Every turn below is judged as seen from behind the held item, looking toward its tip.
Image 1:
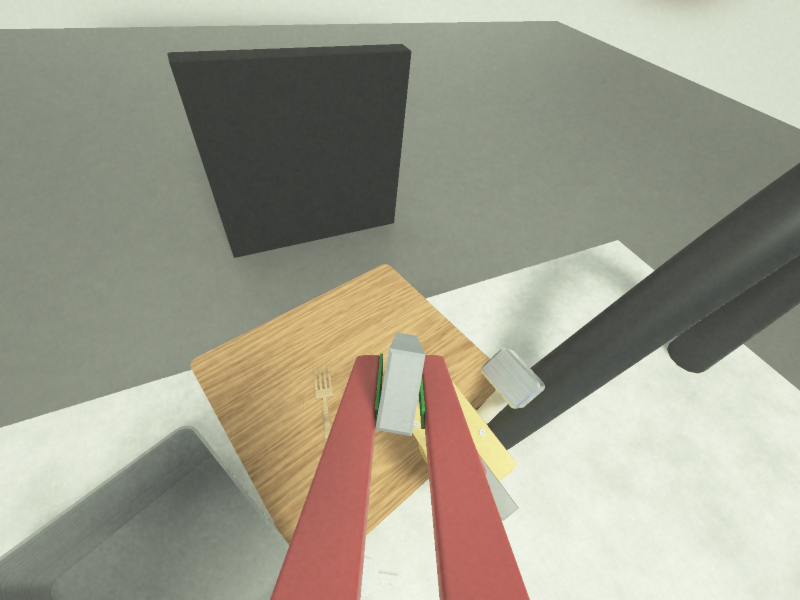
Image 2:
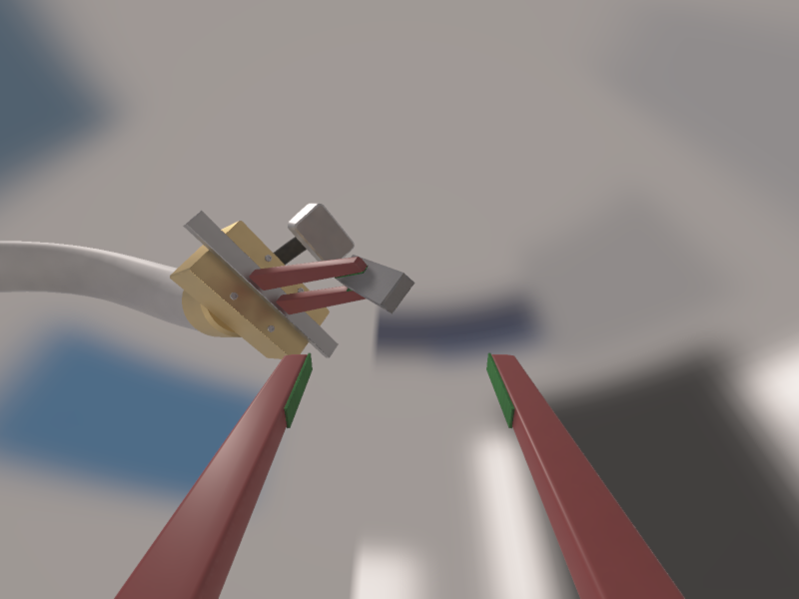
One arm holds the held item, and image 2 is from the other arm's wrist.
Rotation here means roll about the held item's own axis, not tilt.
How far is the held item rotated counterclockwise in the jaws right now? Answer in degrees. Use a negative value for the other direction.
-10

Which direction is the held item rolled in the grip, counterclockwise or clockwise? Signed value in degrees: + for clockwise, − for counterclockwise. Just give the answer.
+10
